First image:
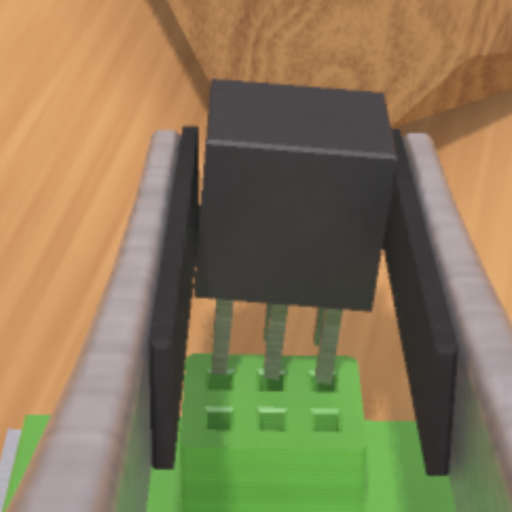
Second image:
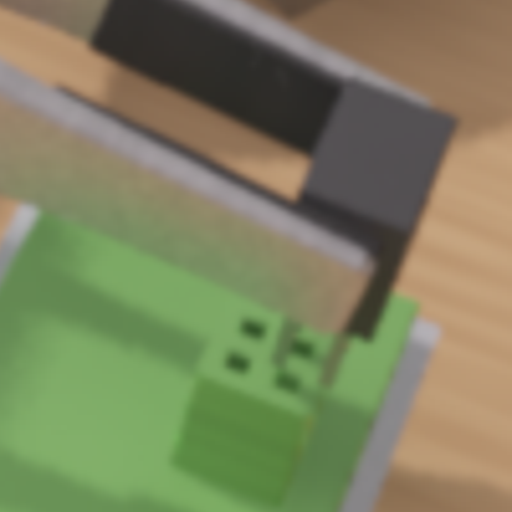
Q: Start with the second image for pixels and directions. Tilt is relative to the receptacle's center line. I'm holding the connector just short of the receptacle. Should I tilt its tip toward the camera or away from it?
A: Toward the camera.

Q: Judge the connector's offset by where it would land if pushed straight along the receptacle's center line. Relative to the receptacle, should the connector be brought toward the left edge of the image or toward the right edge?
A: It should be brought toward the left edge.

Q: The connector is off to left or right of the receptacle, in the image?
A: Right
